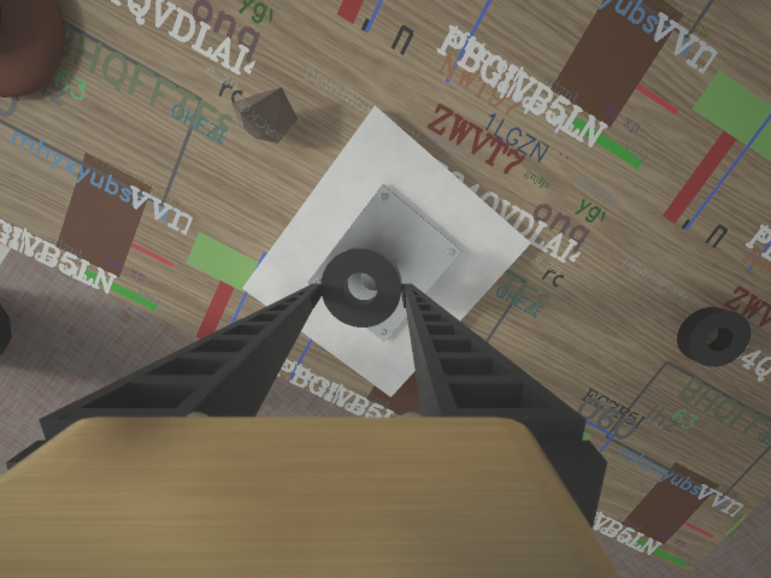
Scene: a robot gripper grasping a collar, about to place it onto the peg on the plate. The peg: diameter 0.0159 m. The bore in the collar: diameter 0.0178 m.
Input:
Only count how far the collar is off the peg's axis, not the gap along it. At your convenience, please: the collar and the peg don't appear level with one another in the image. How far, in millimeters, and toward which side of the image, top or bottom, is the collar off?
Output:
Toward the bottom, 2.5 mm
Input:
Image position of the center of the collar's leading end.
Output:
[363, 284]
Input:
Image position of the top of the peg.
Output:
[374, 277]
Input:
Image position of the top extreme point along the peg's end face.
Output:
[374, 264]
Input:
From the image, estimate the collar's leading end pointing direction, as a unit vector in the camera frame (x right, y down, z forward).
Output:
[0.10, -0.24, 0.97]
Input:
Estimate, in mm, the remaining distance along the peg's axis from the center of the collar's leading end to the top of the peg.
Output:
Hard to tell when looking along the axis: about 0 to 14 mm. A look from the side would help.
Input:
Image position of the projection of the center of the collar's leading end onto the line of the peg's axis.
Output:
[373, 280]
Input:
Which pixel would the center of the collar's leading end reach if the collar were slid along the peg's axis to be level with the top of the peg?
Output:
[364, 281]
